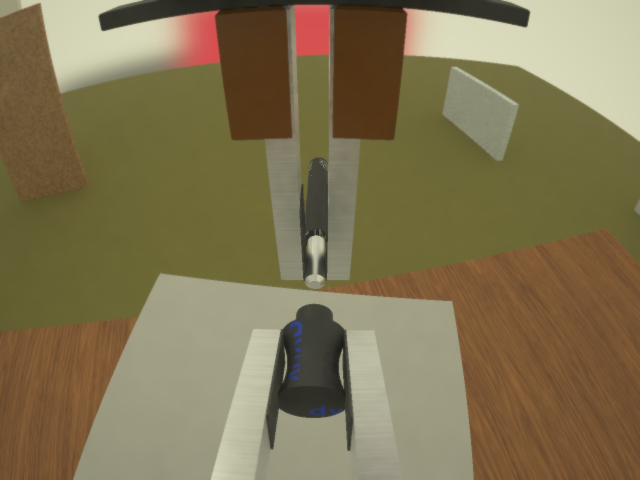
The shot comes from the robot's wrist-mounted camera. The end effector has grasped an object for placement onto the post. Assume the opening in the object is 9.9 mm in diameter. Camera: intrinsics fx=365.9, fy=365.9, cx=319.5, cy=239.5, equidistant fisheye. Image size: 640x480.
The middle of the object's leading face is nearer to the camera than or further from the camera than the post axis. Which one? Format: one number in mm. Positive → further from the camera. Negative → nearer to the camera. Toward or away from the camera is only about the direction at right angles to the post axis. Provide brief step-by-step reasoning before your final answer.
Leading end at [314, 315], post at [314, 284]
Gap along the axis ≈ 19.8 mm
Pushed straight on, it lands at [315, 281]
Its miss has a component of 3.7 px nearer to the camera
Scale that way ≈ 1.6 px/mm
Offset = 3.7 / 1.6 = 2.3 mm
=> -2.3
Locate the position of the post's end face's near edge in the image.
[315, 280]
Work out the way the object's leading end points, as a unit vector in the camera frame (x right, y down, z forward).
[0.01, -0.62, 0.79]
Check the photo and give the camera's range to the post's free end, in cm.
16.3 cm
